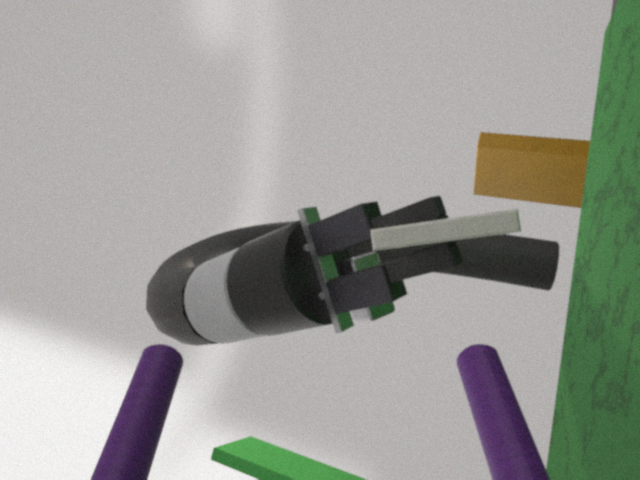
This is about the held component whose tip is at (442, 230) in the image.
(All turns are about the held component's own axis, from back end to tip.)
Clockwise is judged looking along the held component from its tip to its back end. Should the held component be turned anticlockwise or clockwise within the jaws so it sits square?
Anticlockwise
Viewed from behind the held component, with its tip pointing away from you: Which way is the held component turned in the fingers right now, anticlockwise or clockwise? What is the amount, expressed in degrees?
Anticlockwise, 10°
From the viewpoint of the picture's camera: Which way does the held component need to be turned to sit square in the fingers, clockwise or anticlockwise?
Anticlockwise
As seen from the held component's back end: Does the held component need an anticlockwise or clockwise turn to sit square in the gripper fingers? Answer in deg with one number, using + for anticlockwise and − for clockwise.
-10
